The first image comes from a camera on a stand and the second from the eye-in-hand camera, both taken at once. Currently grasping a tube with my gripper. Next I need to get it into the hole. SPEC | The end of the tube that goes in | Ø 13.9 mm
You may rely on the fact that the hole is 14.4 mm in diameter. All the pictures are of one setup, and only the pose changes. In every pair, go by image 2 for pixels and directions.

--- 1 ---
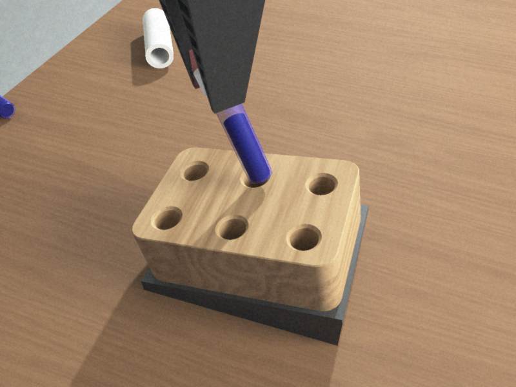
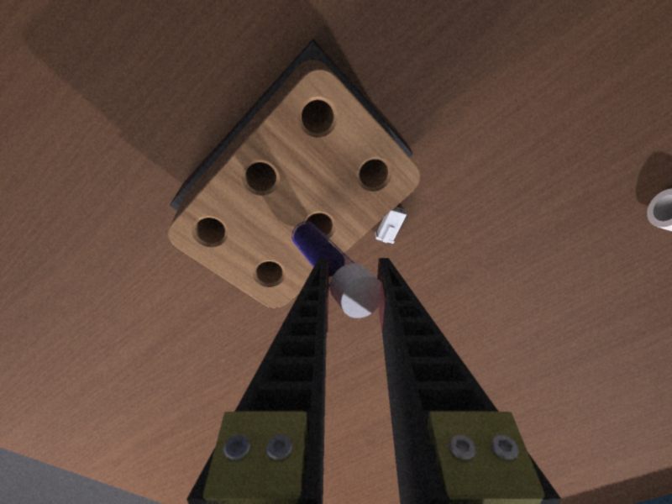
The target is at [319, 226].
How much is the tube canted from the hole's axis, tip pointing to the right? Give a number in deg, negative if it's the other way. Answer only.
-15.7
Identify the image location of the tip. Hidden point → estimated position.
[304, 234]
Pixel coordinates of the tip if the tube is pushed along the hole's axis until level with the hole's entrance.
[303, 228]
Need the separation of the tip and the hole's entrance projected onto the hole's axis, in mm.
5.5

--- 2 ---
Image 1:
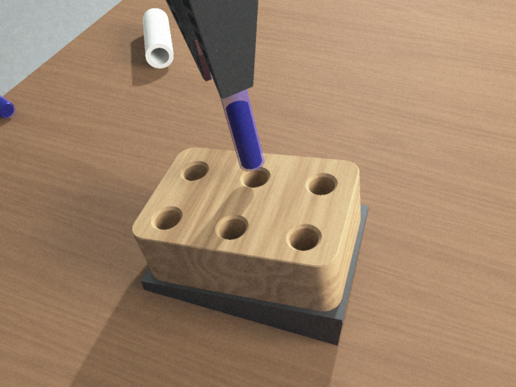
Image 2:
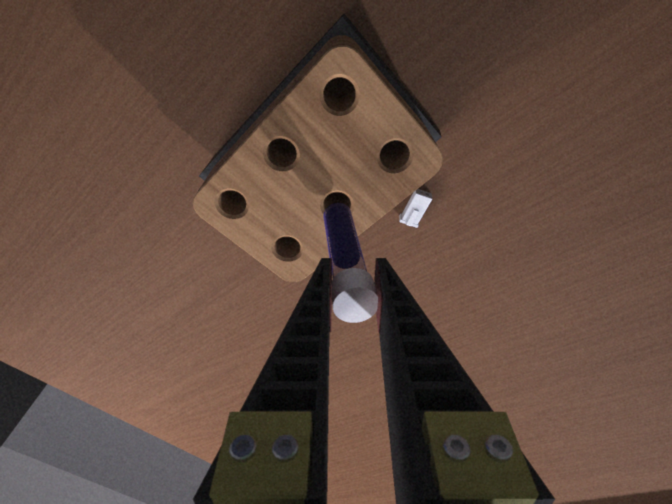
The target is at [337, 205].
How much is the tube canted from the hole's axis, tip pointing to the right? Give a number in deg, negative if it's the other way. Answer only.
-5.6
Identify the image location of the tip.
[337, 214]
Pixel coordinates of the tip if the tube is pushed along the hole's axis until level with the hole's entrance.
[337, 205]
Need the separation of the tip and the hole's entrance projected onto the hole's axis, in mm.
9.3

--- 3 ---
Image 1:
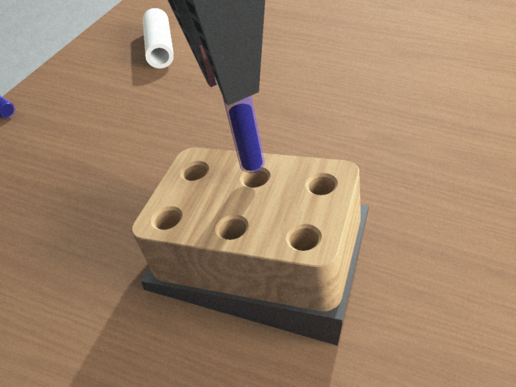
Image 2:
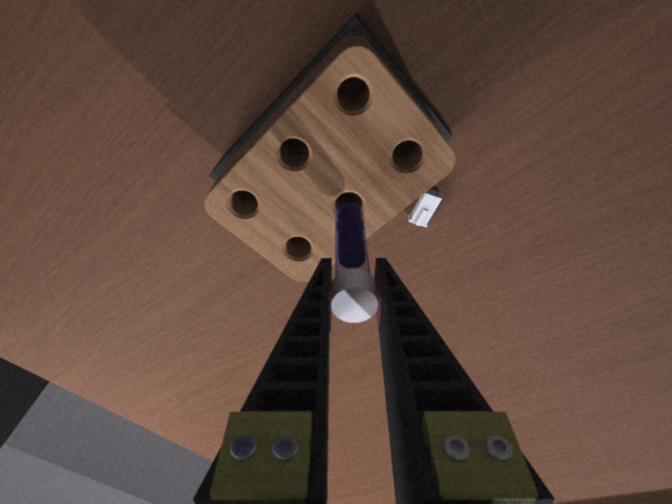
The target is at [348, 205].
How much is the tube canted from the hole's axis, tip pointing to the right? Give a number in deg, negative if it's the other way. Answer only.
0.0
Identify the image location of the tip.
[349, 214]
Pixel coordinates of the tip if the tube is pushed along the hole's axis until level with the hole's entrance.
[348, 205]
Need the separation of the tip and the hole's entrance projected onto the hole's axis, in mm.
8.7

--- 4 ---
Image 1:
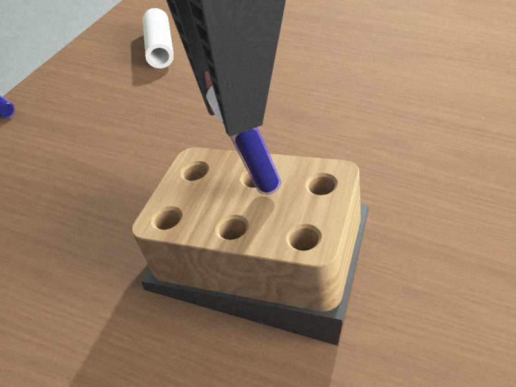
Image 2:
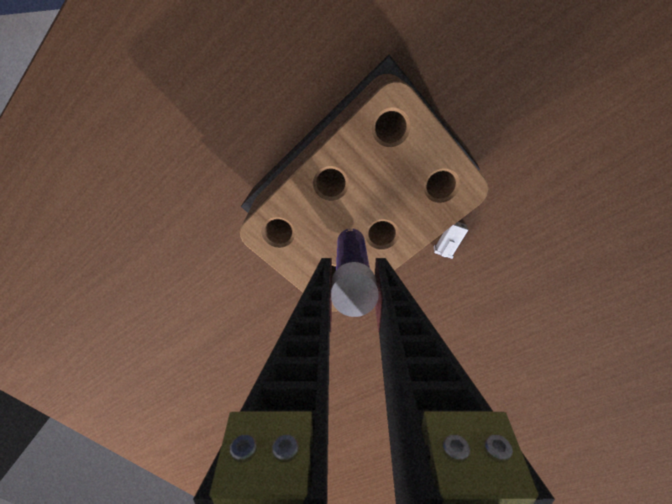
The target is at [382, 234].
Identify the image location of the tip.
[351, 241]
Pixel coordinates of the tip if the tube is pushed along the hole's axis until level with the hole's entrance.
[350, 236]
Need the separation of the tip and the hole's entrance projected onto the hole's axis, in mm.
5.2

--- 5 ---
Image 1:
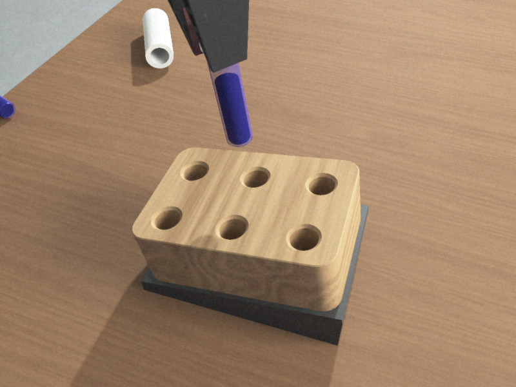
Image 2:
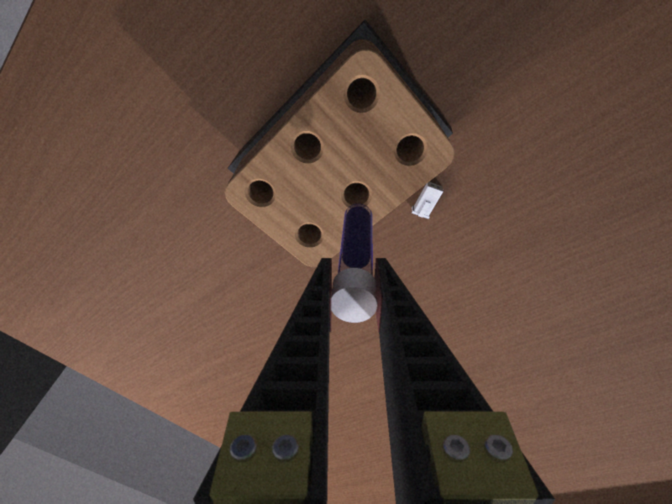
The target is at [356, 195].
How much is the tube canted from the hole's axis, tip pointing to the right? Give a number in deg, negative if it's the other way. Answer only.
3.2
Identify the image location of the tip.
[358, 215]
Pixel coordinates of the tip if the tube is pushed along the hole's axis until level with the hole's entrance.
[356, 189]
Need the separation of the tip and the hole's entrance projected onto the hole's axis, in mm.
29.1

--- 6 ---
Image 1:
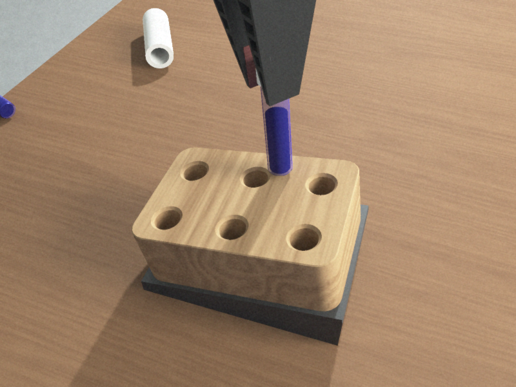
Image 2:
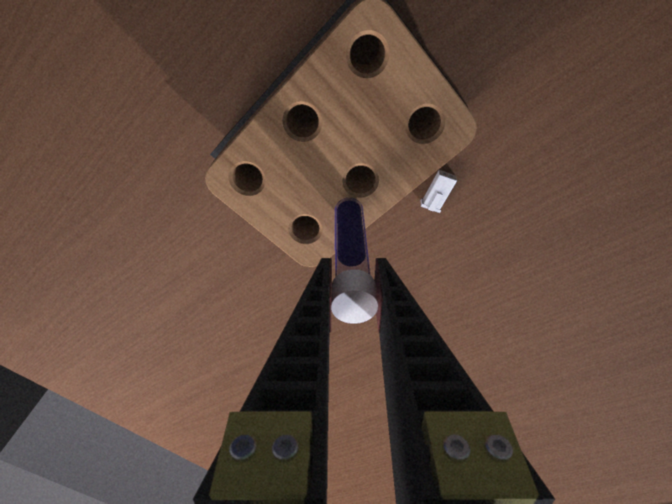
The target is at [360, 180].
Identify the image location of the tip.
[348, 208]
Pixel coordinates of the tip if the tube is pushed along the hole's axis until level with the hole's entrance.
[348, 206]
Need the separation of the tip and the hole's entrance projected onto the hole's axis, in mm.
2.3
